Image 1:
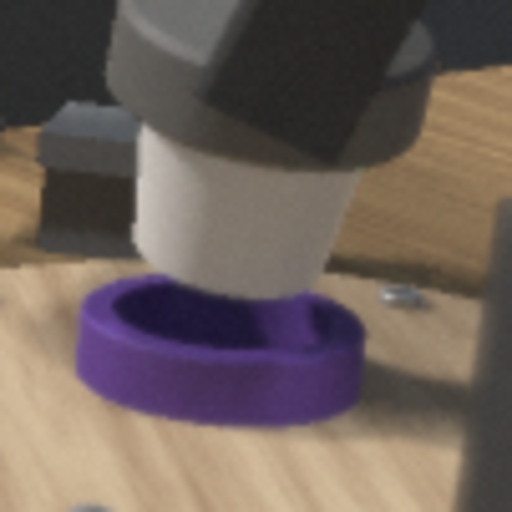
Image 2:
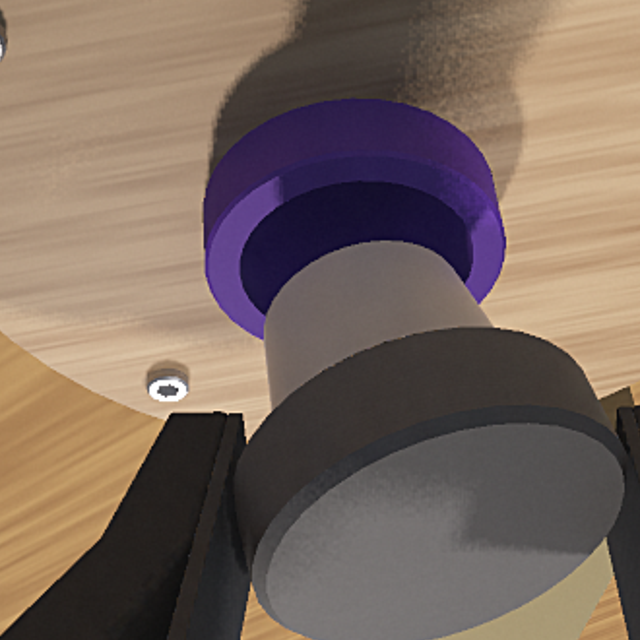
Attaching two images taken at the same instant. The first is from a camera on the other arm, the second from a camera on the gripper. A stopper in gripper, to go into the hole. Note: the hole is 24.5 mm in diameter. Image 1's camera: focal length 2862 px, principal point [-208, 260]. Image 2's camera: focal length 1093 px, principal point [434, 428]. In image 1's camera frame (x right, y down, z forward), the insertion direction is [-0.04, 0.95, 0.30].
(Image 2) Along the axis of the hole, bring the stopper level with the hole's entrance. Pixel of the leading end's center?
[358, 268]
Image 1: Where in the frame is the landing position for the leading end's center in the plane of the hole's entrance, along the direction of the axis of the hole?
[222, 314]
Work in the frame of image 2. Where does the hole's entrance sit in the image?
[358, 267]
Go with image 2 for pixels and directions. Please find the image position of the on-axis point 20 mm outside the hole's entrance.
[378, 426]
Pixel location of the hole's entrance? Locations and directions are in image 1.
[222, 314]
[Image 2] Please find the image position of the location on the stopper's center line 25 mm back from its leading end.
[439, 517]
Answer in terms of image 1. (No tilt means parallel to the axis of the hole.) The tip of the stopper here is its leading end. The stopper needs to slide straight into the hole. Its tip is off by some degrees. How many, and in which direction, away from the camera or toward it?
9 degrees, away from the camera.
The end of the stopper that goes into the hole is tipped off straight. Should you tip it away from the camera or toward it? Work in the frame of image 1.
toward
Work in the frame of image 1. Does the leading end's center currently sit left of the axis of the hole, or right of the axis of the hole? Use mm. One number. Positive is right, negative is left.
0
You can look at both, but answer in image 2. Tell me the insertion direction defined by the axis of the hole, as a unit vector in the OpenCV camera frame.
[-0.13, -0.83, 0.54]
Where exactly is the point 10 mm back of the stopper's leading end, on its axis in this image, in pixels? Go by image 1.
[246, 171]
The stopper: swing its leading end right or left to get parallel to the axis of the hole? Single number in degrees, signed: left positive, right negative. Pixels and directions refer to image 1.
-6
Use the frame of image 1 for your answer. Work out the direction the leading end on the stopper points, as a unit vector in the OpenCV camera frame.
[-0.13, 0.88, 0.45]
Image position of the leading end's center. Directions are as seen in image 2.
[364, 320]
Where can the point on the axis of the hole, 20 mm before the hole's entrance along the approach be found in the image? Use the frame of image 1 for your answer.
[239, 140]
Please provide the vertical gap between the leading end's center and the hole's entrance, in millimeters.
7 mm
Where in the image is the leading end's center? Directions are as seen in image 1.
[228, 253]
